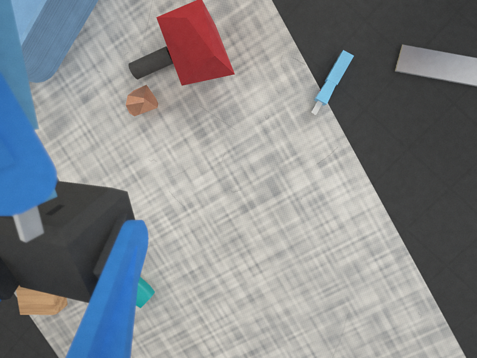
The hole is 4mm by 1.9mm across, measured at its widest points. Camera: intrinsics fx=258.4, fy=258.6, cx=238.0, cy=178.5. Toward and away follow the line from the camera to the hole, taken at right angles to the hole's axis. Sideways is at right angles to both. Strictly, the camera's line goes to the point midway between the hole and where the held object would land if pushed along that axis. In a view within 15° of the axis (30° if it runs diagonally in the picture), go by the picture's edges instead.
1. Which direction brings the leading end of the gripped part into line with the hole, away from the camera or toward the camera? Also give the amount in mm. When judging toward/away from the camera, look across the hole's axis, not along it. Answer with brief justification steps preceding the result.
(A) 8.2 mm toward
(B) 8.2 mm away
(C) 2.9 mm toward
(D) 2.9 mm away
Tip at (32, 236), hole at (55, 209)
Gap along the axis ≈ 0.7 mm
Pushed straight in, it lands at (34, 239)
Its miss has a component of 19.3 px toward the camera
Scale that way ≈ 2.36 px/mm
Offset = 19.3 / 2.36 = 8.2 mm
Answer: B
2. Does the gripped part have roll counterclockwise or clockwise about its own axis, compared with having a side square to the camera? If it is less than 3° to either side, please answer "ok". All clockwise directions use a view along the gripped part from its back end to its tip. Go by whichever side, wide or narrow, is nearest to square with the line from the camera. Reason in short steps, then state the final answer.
Across its tip, its midline runs from (23, 241) to (41, 231)
Square to the camera, that would run from (21, 239) to (43, 233)
So it's rolled about 27° counterclockwise
Answer: counterclockwise
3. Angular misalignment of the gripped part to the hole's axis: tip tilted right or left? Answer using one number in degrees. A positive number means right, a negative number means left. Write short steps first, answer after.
Tip at (32, 236)
10 mm back along its center line: (20, 192)
If it were straight, that would be at (9, 195)
The difference has a component of 10.9 px right
At about 7.1 px/mm, that's 10.9 / 7.1 = 1.5 mm
Its back end leans asin(1.5 / 10) = 9° that way, so its tip points left
Answer: -9
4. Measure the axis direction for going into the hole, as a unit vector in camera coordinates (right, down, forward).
[0.02, 0.86, 0.50]
